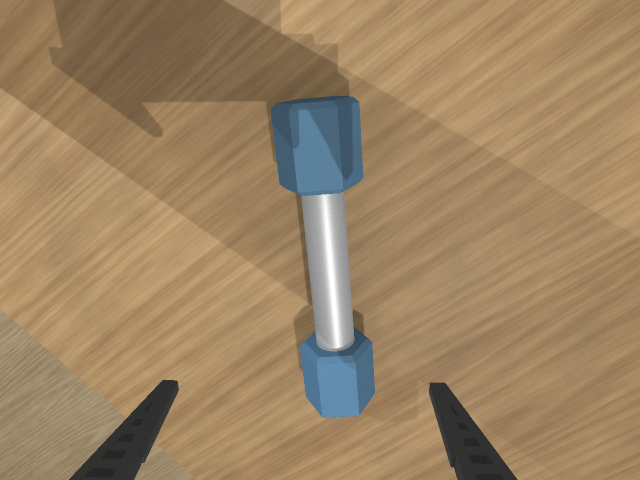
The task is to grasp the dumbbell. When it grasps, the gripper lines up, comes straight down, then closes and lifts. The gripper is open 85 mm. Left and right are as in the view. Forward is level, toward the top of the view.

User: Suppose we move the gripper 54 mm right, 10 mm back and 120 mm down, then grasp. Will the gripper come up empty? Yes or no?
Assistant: Yes

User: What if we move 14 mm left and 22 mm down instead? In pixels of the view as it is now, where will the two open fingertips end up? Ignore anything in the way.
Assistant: (161, 347) and (381, 348)

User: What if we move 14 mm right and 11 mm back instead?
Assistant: (220, 410) and (466, 413)
